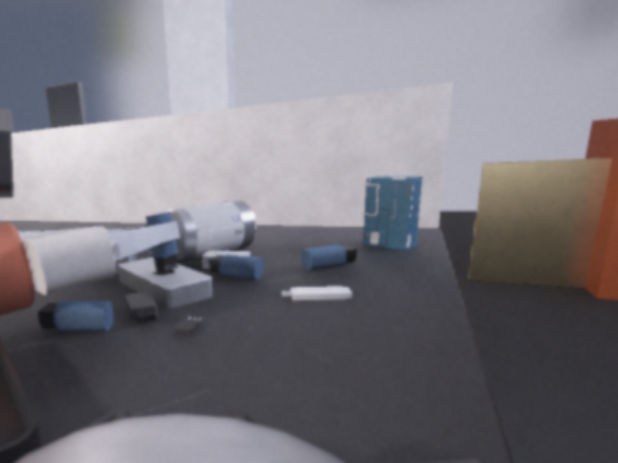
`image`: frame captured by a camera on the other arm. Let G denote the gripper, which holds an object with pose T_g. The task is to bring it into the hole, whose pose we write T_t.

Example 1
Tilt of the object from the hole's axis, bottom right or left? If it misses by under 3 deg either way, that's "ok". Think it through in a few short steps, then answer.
Bottom at (168, 269)
30 mm back along its center line: (161, 232)
If it were straight, that would be at (165, 232)
The difference has a component of 4.4 px left
At about 1.29 px/mm, that's 4.4 / 1.29 = 3.4 mm
Its tail end leans asin(3.4 / 30) = 7° that way, so its bottom points right
Answer: Right

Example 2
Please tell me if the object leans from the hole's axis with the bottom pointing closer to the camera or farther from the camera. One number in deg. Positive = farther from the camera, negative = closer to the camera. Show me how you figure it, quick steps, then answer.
If it were straight, the object would be seen about 75° from end-on
It's seen about 81° from end-on
Its tail end leans 81 - 75 = 6° farther from the camera, so its bottom points closer to the camera
Answer: -6

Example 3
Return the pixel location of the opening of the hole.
(164, 272)

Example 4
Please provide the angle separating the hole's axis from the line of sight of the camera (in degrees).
74

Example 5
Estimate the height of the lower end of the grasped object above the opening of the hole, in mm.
3.9

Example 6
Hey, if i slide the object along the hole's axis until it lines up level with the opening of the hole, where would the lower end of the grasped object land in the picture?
(168, 273)
